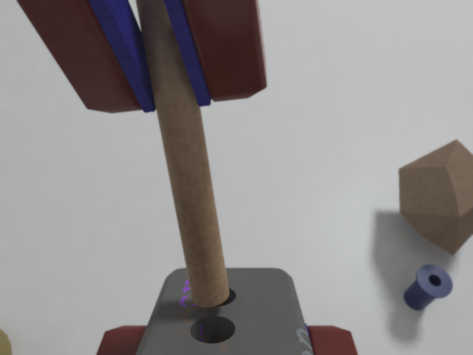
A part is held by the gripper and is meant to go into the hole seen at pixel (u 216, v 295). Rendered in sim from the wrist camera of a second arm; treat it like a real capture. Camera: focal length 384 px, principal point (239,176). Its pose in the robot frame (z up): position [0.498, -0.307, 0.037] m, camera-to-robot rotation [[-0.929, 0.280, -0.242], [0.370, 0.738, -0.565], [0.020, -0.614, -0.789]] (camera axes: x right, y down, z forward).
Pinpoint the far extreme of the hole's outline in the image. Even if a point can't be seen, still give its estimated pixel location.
(216,286)

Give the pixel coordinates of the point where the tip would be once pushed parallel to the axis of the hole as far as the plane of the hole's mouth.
(211,309)

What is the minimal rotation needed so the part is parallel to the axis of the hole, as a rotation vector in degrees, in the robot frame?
[2, -7, -5]

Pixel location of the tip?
(210,295)

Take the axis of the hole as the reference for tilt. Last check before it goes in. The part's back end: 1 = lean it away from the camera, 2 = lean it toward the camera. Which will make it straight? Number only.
1

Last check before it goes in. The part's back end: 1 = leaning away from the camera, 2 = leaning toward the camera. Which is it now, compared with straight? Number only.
2

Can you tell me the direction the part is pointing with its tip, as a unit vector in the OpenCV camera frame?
[0.12, 0.95, 0.30]

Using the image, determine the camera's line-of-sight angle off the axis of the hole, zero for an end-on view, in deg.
60

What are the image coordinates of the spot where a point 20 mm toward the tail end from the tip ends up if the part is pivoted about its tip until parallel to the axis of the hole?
(208,174)

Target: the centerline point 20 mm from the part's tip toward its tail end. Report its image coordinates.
(190,178)

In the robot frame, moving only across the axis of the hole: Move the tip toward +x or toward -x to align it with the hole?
-x

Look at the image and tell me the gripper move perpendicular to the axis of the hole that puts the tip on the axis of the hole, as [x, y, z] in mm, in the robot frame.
[-1.9, -2.8, -2.7]

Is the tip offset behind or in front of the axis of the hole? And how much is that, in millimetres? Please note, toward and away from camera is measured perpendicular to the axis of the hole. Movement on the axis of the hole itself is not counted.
4.2 mm in front

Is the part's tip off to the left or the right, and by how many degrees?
The right, 7°

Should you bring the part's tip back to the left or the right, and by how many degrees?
The left, 7°

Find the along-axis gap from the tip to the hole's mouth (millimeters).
2.5
